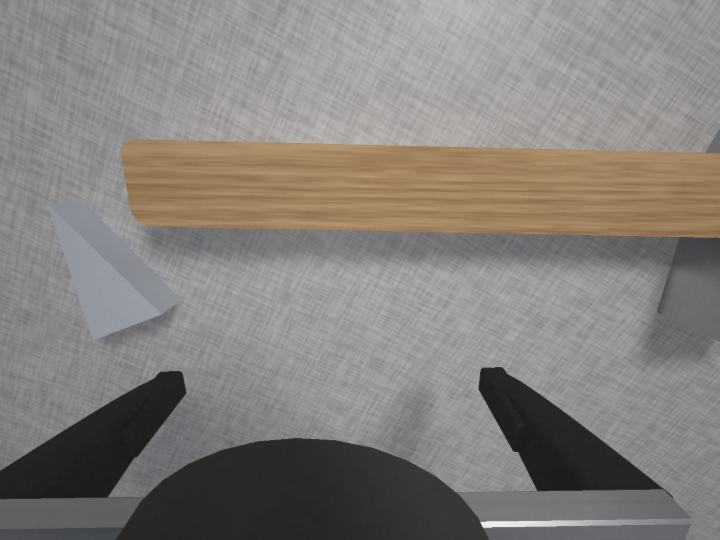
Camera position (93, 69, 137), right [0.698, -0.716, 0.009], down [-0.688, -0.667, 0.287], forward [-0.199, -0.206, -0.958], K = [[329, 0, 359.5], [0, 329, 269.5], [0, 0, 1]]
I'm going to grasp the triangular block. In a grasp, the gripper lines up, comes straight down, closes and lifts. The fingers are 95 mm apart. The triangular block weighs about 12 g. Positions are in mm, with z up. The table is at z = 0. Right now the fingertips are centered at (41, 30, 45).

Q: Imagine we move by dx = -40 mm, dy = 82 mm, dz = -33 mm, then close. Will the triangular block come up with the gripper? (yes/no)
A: yes
